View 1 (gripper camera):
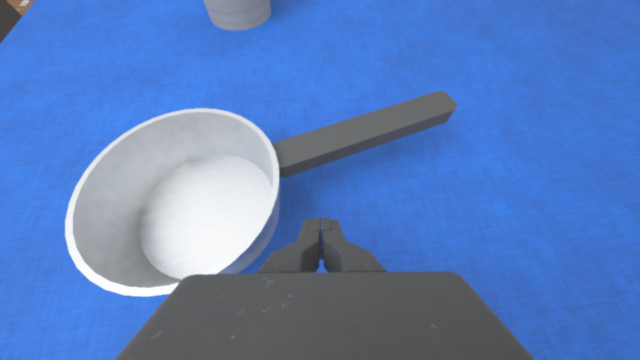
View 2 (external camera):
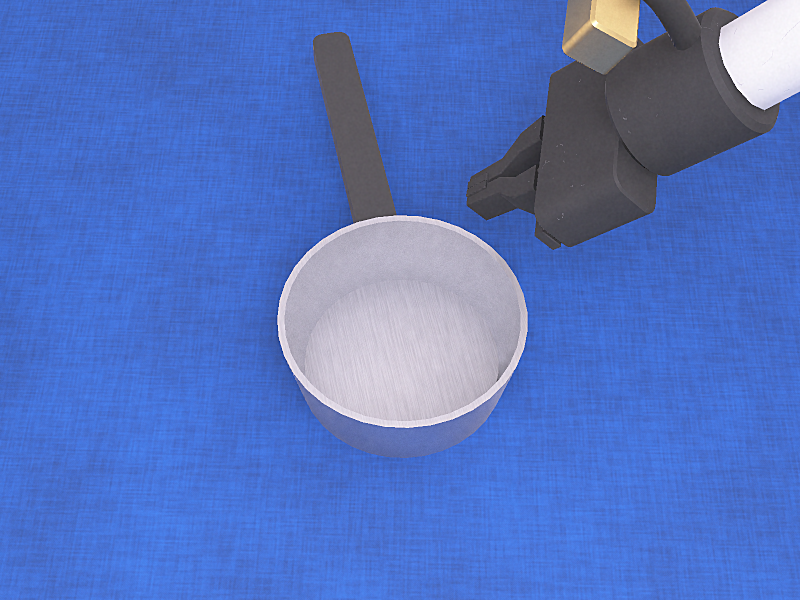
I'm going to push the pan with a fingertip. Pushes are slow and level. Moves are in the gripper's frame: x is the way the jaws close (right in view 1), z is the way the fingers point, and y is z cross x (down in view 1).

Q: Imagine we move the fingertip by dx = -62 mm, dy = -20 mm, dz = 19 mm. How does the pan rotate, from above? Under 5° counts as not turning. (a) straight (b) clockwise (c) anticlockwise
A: a

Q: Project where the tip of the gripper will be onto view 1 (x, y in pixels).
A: [226, 192]

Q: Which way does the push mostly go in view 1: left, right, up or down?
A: left

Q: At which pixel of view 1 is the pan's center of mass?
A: [216, 196]

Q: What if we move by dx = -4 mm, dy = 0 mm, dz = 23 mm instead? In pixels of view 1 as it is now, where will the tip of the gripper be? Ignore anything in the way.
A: [314, 216]

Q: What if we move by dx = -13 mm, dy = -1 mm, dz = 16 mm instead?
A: [300, 218]

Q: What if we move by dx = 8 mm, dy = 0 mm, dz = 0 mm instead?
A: [334, 232]
